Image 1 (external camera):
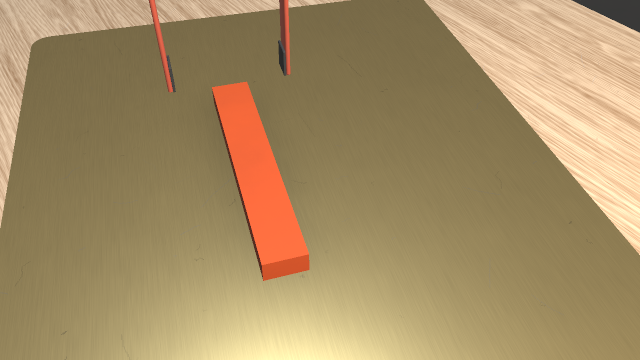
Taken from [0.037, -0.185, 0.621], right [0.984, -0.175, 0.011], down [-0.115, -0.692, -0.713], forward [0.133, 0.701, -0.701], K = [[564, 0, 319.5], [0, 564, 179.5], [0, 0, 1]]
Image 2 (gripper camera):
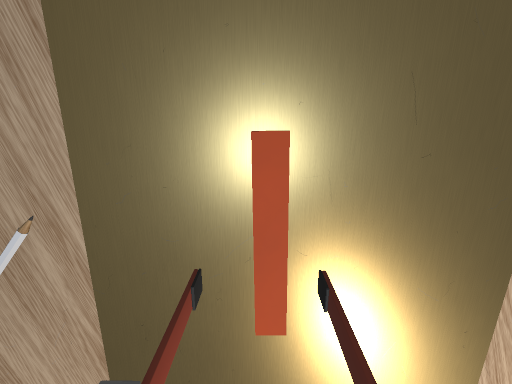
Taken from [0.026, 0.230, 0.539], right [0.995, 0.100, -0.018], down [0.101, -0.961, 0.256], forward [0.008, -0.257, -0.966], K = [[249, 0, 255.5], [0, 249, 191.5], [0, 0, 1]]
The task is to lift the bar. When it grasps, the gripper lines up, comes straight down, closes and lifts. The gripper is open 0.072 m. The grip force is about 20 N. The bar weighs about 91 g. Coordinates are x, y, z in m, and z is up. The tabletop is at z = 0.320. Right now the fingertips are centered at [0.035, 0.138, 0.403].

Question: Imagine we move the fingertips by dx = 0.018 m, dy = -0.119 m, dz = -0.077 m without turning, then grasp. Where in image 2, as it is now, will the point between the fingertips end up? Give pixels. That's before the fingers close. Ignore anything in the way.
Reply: [265, 336]

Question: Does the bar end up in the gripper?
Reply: No.

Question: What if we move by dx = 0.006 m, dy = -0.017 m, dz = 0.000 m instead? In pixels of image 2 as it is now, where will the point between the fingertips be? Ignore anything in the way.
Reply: [265, 303]

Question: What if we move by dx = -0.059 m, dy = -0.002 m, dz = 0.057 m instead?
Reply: [112, 353]
